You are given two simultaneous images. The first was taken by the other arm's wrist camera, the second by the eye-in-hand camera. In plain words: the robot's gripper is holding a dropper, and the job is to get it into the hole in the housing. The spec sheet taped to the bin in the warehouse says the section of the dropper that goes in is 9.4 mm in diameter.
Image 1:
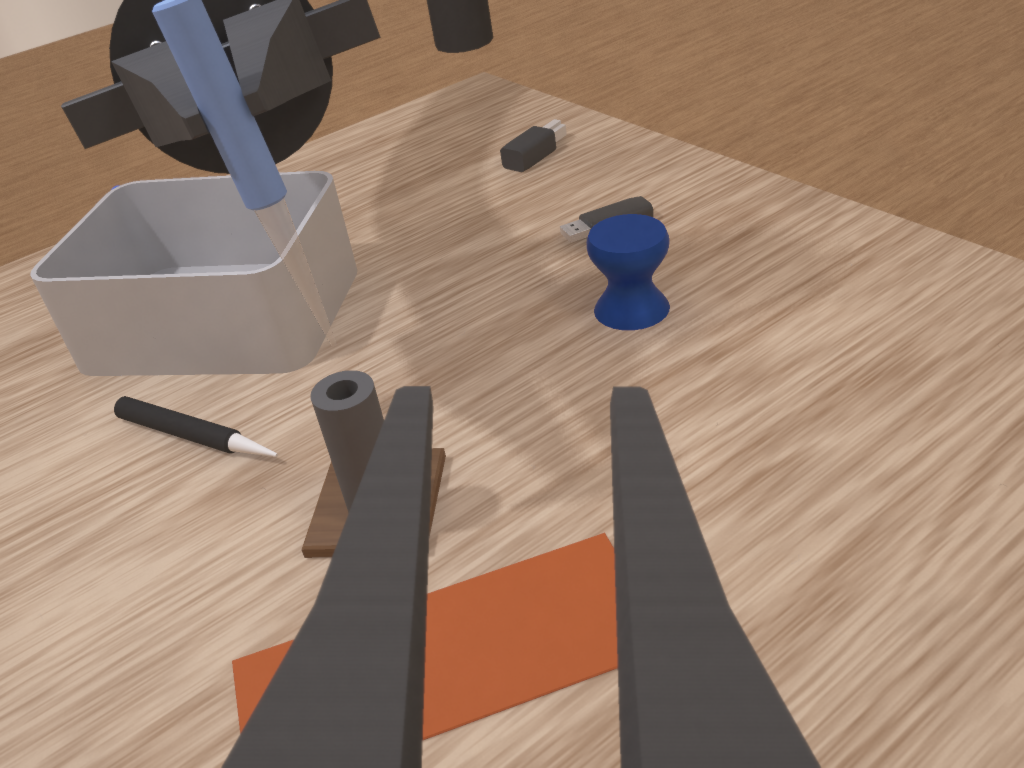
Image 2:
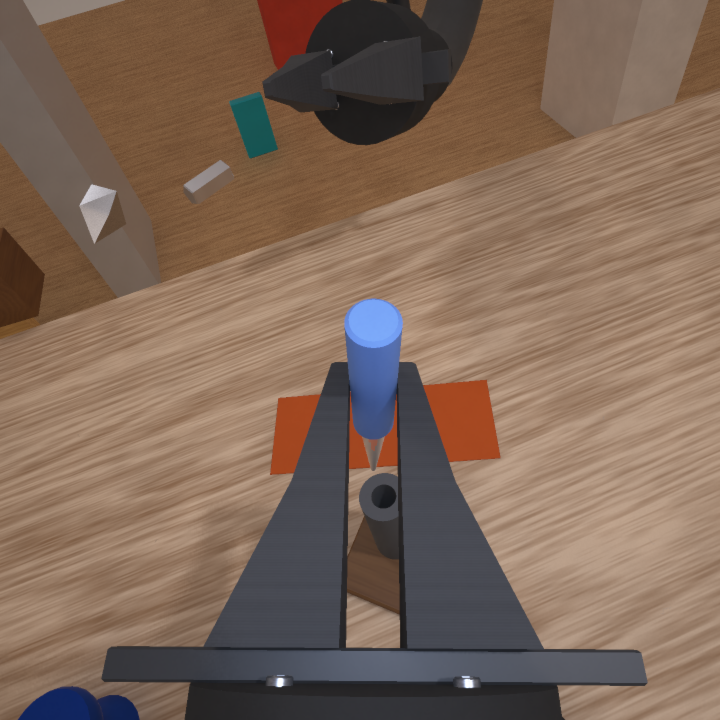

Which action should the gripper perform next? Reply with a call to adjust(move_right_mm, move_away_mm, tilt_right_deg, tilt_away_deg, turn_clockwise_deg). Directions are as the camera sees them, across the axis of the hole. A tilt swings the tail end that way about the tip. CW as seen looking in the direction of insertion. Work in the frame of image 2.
adjust(0.8, -3.7, -5, 10, 0)
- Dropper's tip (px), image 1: (334,344)
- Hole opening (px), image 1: (342,389)
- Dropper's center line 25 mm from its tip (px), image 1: (302,275)
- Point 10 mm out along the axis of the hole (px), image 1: (334,365)
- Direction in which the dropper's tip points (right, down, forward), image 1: [0.29, 0.81, 0.52]
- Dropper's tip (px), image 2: (373,468)
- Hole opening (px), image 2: (383,496)
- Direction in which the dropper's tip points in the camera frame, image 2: [0.01, 0.48, 0.88]
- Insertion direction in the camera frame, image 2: [0.14, 0.59, 0.80]
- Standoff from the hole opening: 20 mm
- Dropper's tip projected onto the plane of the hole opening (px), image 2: (379,489)
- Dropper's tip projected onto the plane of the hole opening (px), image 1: (348,394)
